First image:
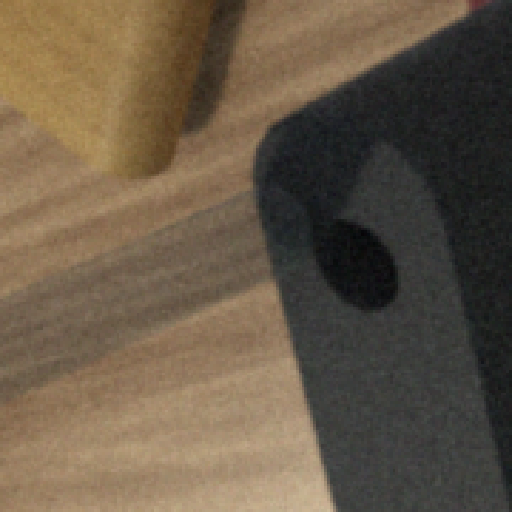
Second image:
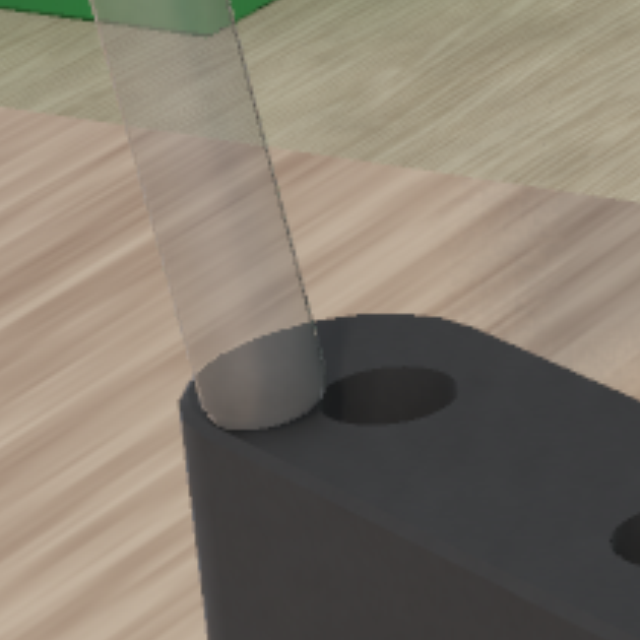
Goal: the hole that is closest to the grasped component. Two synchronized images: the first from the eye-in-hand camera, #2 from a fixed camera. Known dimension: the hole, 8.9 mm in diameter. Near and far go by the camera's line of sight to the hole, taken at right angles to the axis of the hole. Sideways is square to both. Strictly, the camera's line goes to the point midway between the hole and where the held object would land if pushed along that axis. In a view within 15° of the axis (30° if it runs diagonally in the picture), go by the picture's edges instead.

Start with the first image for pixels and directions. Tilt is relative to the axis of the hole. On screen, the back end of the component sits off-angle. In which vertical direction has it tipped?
Up
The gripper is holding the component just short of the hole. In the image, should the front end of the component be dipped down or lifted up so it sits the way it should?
up
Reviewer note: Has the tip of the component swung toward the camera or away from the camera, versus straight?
The tip has swung 5° toward the camera.
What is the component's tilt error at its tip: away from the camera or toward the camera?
The tip is off by 5° toward the camera.
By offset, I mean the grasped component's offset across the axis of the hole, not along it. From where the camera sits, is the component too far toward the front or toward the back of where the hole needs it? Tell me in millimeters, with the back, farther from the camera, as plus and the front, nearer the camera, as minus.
+4 mm
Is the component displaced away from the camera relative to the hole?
Yes
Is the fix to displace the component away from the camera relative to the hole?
No
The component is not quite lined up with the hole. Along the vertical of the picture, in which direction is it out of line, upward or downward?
Upward
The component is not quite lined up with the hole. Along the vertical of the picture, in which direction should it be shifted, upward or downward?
Downward
